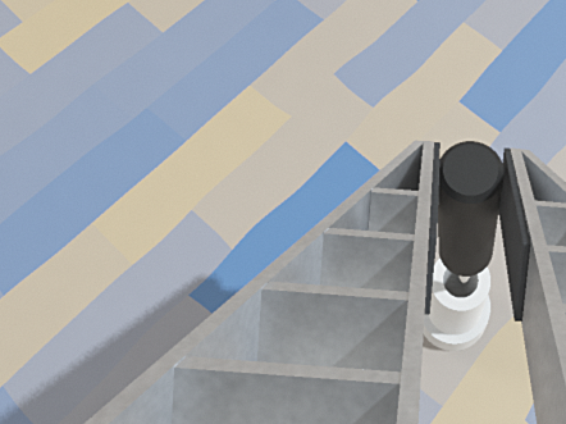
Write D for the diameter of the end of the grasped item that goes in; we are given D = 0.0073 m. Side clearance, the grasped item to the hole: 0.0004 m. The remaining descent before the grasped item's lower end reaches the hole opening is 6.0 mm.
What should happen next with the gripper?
Swing the grasped item's tail end 3° to the right, pivoting on its lower end. Shift the grasped item 0.1 cm to the left and 0.2 cm further from the camera. Then slide it straight in.
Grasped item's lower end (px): (464, 279)
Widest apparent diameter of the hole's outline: 36 px
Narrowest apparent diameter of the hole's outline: 35 px
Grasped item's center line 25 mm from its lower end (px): (466, 240)
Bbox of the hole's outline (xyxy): [442, 261, 478, 298]
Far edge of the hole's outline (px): (464, 262)
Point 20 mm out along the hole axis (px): (468, 248)
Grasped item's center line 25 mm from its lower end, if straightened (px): (473, 237)
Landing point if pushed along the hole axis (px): (461, 287)
